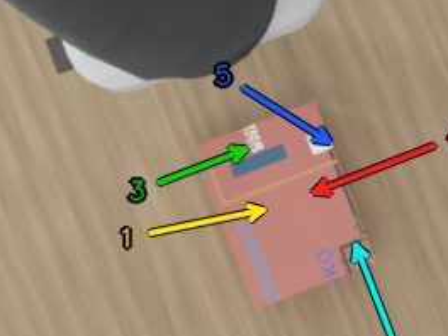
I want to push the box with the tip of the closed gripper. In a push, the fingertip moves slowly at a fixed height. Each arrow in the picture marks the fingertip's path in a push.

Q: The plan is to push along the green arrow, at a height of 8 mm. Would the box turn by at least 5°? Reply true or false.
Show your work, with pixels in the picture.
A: The push goes from [159, 182] to [245, 149].
In the picture, it goes mostly right.
The center of mass is at [286, 203].
The push's line passes above the center of mass.
Pushing right, above the center of mass, turns it clockwise.
Answer: true
